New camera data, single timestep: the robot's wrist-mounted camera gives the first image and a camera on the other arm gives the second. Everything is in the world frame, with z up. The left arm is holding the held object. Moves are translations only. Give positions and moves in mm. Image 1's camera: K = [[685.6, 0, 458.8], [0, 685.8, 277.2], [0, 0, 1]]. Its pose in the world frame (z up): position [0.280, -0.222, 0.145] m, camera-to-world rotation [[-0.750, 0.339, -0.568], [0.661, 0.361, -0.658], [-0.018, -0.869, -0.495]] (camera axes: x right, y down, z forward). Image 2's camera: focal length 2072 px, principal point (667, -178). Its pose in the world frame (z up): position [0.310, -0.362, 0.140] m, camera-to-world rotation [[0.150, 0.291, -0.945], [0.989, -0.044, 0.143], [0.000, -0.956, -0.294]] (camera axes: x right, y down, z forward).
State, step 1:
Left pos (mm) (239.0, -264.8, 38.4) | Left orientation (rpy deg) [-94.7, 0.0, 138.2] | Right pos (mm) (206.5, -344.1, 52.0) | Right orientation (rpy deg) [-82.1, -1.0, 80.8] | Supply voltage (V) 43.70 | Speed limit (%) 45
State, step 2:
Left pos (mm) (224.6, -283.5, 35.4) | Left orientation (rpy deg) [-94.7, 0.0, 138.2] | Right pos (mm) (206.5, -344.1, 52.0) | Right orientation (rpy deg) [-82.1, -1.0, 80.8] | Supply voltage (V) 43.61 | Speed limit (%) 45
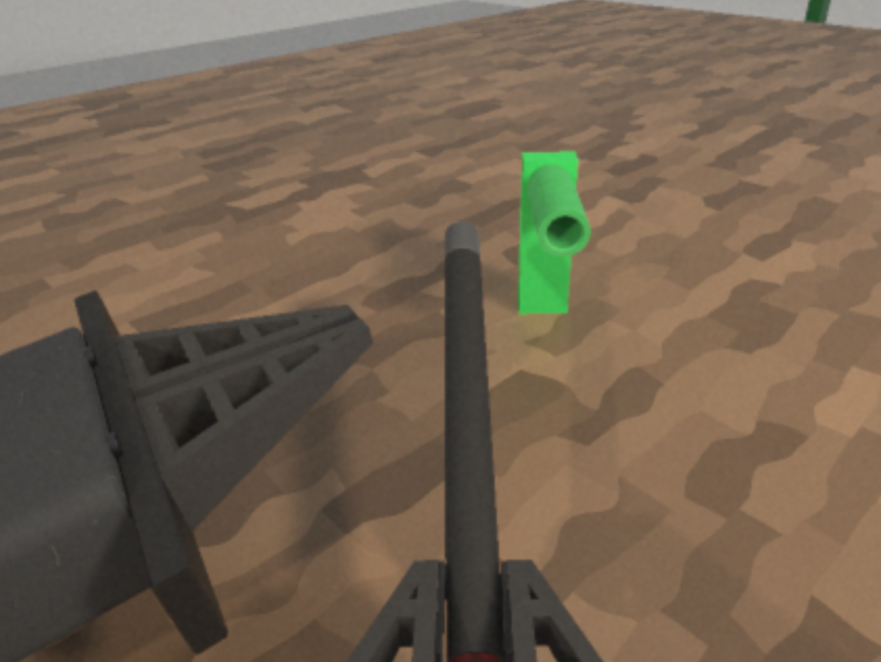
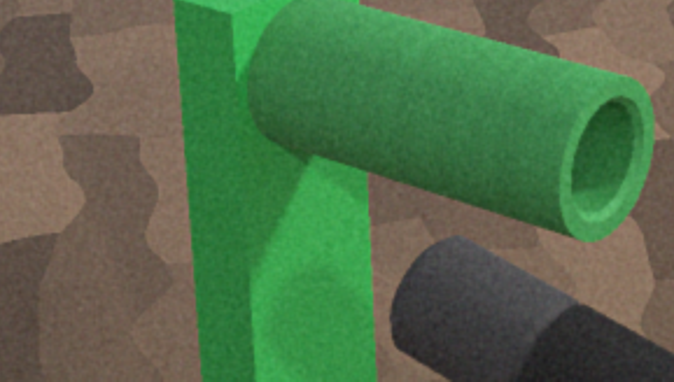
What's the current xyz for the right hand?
(206.5, -344.1, 52.0)
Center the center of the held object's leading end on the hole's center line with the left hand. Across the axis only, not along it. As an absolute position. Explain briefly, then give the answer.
Now at (224.6, -283.5, 35.4)
Move by (-23.1, 20.4, -2.2)
x: 224.6 - 23.1 = 201.5
y: -283.5 + 20.4 = -263.1
z: 35.4 - 2.2 = 33.2
Answer: (201.5, -263.1, 33.2)
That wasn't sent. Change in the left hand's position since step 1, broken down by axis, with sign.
(-14.4, -18.7, -3.0)
